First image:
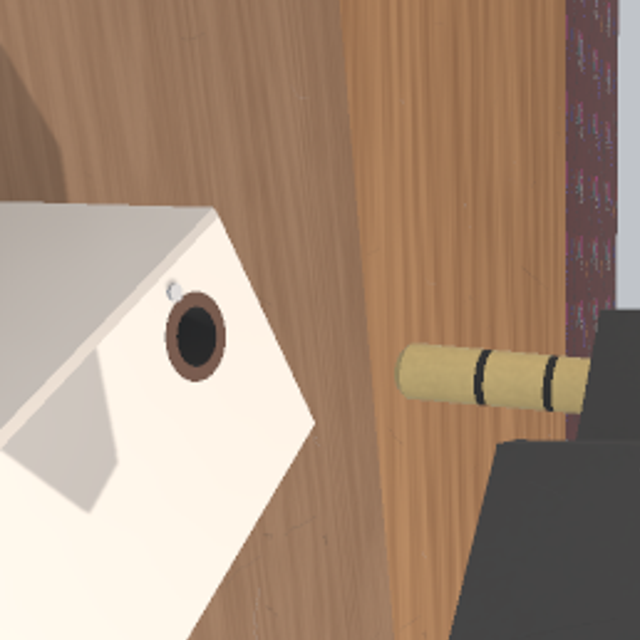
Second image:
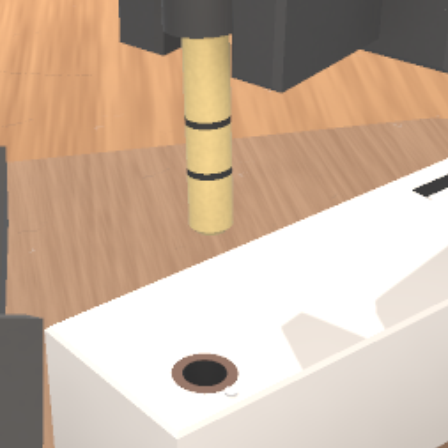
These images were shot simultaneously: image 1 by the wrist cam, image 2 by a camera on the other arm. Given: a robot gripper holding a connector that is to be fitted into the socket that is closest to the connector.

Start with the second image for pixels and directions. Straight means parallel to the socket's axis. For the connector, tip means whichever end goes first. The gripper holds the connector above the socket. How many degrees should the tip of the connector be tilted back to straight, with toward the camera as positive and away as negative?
-4°
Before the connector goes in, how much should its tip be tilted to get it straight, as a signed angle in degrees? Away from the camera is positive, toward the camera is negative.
+4°
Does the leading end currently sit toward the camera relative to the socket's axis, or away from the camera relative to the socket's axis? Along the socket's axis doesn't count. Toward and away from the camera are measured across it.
Away
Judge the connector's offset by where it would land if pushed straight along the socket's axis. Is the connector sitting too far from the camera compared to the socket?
Yes
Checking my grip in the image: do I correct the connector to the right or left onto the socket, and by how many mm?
Left, 0.8 mm
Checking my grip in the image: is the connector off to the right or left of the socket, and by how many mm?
Right, 0.8 mm
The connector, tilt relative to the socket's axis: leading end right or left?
Right
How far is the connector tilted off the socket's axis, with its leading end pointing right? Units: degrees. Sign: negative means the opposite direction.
2
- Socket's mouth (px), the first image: [196, 336]
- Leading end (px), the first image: [402, 370]
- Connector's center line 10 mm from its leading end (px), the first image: [492, 378]
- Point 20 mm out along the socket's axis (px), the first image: [373, 341]
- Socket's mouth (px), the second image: [204, 373]
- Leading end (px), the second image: [211, 228]
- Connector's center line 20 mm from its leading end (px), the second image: [207, 97]
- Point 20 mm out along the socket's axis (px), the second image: [205, 262]
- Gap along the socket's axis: 23.8 mm
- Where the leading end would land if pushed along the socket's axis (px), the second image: [210, 361]
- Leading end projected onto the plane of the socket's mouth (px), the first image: [191, 364]
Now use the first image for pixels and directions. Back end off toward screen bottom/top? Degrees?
Toward screen bottom, 3°
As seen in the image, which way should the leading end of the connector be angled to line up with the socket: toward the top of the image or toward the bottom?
bottom
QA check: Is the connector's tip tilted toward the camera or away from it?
The tip is tilted 2° toward the camera.
